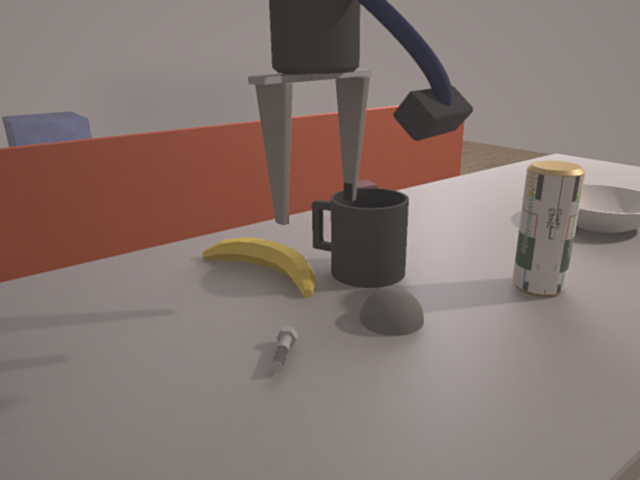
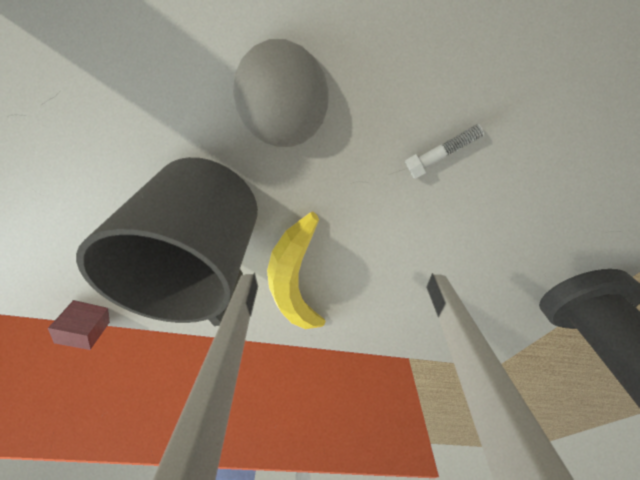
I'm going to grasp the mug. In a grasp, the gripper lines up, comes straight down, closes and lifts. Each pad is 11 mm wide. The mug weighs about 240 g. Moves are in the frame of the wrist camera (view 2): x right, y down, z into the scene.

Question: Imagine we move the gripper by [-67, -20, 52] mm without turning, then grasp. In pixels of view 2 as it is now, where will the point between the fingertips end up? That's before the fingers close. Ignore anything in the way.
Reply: [240, 239]

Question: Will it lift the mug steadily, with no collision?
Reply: Yes
